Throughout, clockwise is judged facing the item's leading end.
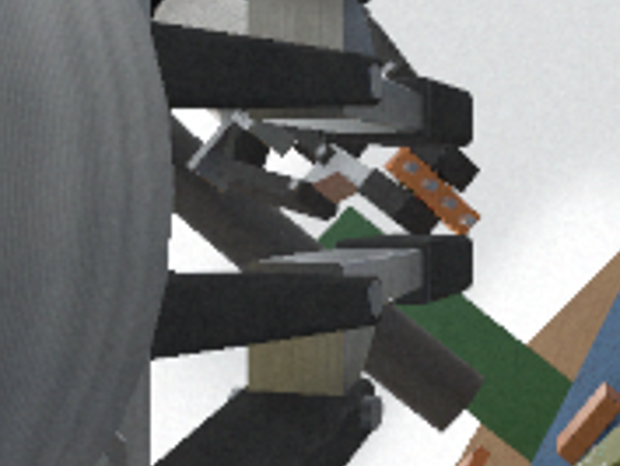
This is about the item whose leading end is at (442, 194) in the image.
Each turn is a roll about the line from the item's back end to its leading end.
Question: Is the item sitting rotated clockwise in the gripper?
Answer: yes
